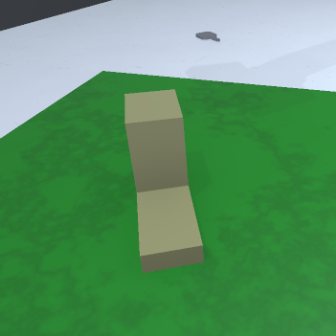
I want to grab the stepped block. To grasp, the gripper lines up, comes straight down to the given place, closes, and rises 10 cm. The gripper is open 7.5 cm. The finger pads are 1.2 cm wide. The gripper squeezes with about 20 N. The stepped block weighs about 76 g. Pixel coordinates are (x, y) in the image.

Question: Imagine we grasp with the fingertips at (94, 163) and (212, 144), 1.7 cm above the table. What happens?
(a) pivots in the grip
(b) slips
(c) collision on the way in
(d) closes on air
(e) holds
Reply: e
